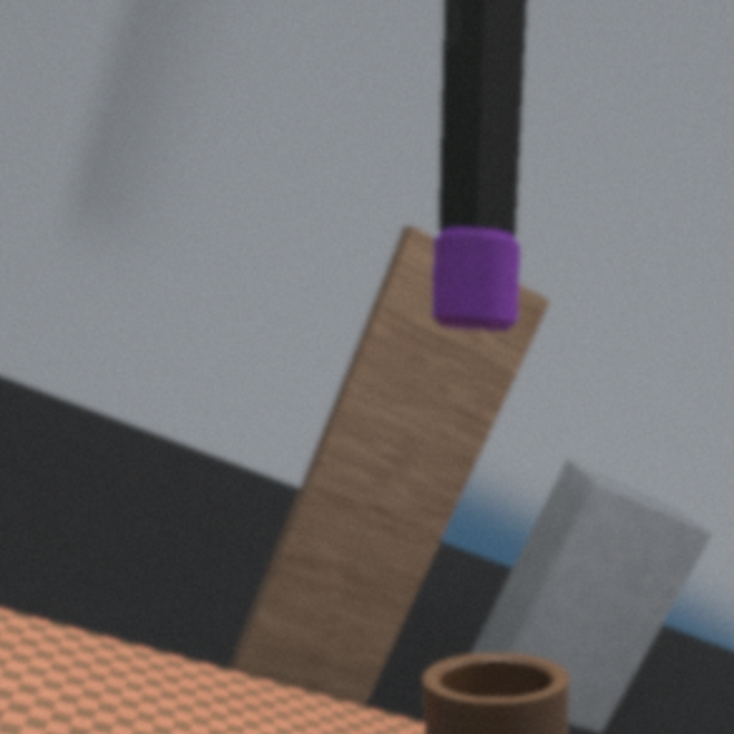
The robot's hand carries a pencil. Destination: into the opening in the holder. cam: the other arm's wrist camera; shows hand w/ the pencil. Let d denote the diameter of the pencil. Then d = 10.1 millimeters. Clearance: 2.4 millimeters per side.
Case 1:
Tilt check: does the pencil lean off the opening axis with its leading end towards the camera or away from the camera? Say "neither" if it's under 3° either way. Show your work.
If it were straight, the pencil would be seen about 93° from end-on
It's seen about 93° from end-on
Its rear end leans 93 - 93 = 0°
So: neither
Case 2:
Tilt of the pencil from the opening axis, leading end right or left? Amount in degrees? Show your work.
Leading end at (474, 328)
30 mm back along its center line: (484, 39)
If it were straight, that would be at (471, 37)
The difference has a component of 13.0 px right
At about 9.17 px/mm, that's 13.0 / 9.17 = 1.4 mm
Its rear end leans asin(1.4 / 30) = 3° that way, so its leading end points left
So: left, 3°
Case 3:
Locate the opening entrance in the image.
(496, 676)
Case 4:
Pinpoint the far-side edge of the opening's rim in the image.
(496, 658)
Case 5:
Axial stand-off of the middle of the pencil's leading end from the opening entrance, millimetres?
43.4 mm
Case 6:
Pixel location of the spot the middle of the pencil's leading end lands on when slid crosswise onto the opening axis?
(496, 328)
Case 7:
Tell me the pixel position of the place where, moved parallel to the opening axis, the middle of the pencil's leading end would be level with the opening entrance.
(476, 671)
